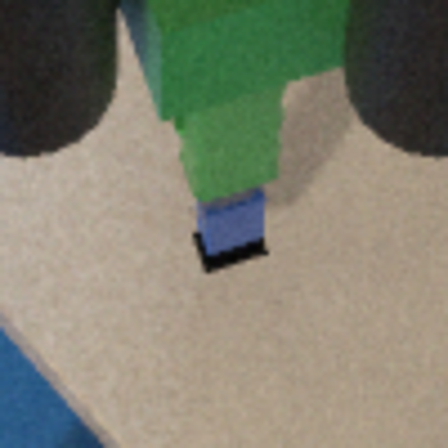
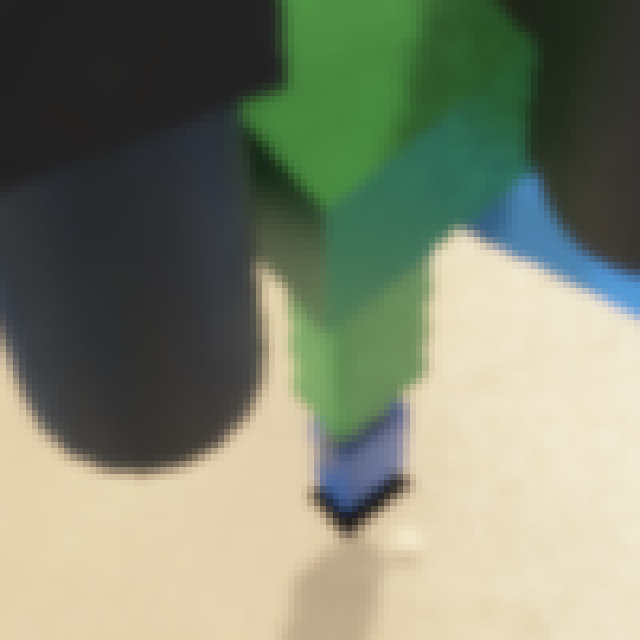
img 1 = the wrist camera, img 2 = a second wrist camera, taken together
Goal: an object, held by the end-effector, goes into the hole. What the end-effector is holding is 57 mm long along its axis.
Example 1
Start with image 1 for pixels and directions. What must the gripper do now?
It's lined up and straight, so guide it straight in.
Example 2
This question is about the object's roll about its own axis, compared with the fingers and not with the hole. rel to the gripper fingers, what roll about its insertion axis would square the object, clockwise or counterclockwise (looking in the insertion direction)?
clockwise
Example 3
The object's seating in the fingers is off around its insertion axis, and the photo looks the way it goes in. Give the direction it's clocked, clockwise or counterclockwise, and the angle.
counterclockwise, 19°
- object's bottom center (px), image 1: (230, 230)
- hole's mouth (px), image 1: (230, 243)
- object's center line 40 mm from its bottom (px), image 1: (229, 52)
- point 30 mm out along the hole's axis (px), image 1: (230, 125)
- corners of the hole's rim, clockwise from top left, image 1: (192, 233), (253, 214), (267, 253), (206, 273)
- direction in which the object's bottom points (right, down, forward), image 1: [0.00, 0.17, 0.99]
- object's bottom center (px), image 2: (360, 471)
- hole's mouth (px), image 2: (360, 489)
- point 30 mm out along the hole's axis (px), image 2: (358, 319)
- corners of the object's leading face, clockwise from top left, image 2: (313, 477), (374, 428), (406, 465), (345, 513)
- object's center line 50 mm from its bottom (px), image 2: (359, 125)
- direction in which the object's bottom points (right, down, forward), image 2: [0.00, 0.17, 0.99]
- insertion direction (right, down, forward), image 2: [0.00, 0.17, 0.99]
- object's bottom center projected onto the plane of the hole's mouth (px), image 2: (360, 489)
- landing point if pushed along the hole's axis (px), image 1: (230, 243)
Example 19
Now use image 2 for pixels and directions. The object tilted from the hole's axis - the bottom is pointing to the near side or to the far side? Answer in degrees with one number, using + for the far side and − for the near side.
0
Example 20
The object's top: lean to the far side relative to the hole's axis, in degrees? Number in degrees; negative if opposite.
0
